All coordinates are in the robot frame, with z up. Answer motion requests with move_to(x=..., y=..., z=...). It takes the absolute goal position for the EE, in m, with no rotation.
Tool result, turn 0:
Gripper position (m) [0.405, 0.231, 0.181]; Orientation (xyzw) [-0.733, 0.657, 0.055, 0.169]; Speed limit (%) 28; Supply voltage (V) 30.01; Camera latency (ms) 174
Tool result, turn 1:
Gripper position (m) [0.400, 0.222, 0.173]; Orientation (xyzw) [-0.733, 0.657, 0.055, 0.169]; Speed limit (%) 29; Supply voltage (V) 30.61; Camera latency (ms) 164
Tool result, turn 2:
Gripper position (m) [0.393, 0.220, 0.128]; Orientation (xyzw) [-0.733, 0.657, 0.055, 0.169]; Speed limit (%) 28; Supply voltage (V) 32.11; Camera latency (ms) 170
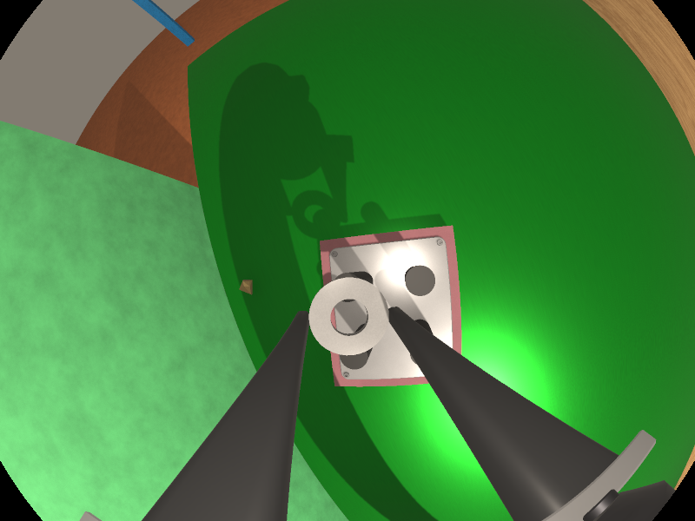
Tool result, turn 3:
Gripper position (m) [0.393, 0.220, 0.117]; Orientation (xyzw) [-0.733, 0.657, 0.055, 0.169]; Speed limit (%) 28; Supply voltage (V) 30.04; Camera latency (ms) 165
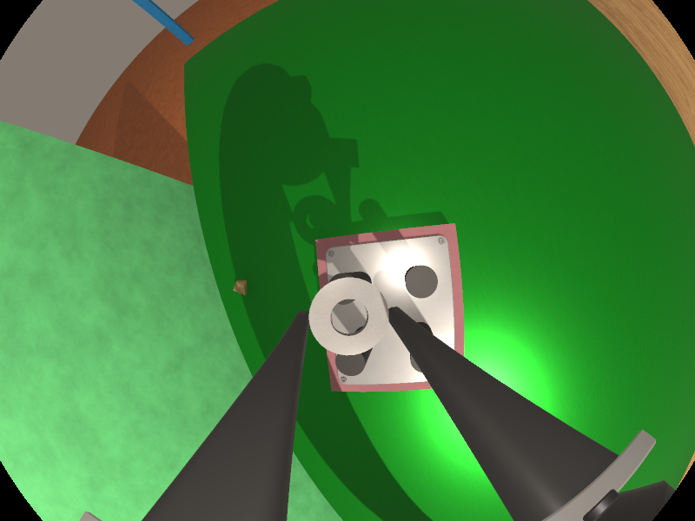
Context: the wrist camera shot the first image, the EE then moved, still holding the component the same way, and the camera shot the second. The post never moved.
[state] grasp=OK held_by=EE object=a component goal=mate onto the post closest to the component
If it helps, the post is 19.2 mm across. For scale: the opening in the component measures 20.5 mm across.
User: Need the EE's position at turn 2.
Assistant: [0.393, 0.220, 0.128]
